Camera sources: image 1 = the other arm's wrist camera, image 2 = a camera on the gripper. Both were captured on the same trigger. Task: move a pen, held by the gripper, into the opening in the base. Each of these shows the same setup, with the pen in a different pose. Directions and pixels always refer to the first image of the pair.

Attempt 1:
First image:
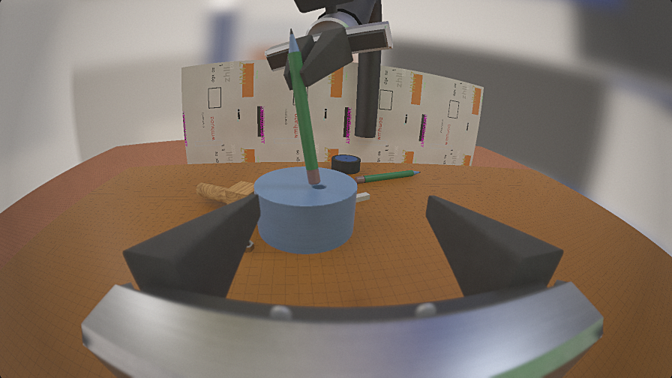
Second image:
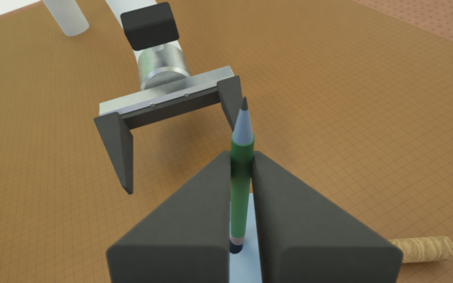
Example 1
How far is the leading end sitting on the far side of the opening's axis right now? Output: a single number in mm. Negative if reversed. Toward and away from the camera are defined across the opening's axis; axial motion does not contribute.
-2.1
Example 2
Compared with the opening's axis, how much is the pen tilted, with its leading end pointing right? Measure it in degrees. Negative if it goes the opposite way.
11
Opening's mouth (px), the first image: (319, 186)
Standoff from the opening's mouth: 3.4 mm

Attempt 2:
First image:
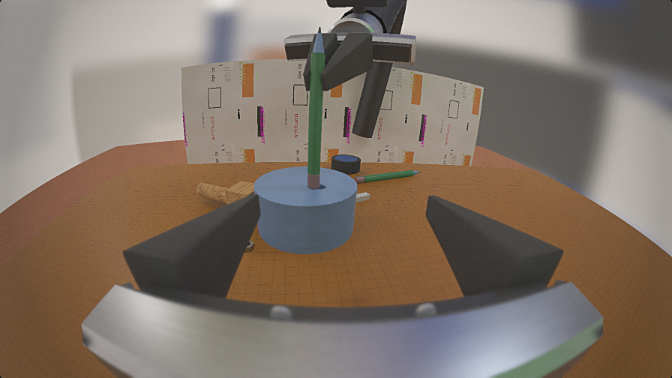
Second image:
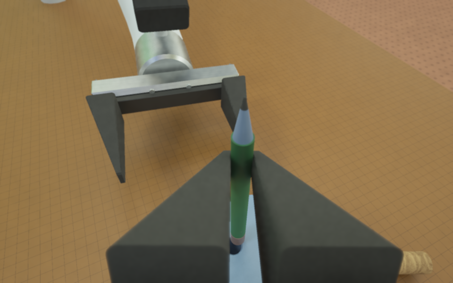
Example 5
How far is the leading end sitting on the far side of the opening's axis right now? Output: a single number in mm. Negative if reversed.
-3.6
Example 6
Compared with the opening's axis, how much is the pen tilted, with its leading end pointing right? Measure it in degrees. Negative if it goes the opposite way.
0
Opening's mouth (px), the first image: (319, 186)
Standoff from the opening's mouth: 0.3 mm

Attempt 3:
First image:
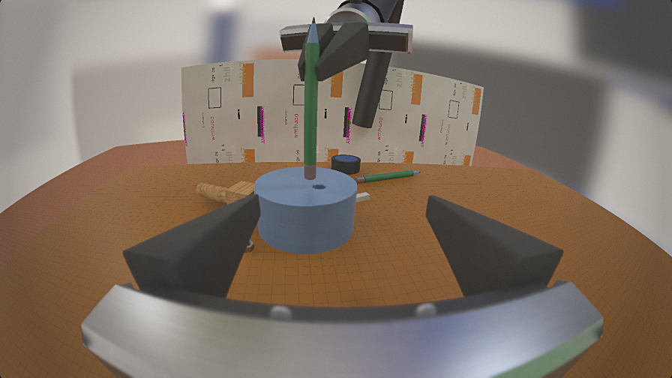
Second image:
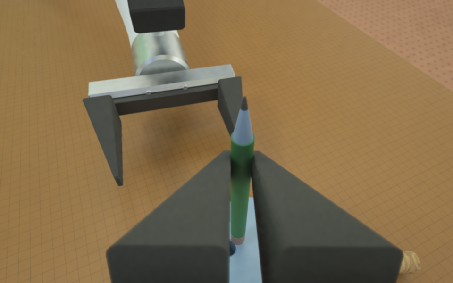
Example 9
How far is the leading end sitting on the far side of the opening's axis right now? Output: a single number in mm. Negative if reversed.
-1.2
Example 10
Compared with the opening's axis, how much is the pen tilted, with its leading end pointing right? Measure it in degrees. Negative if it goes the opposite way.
1
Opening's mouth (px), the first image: (319, 186)
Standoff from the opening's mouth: 7.4 mm
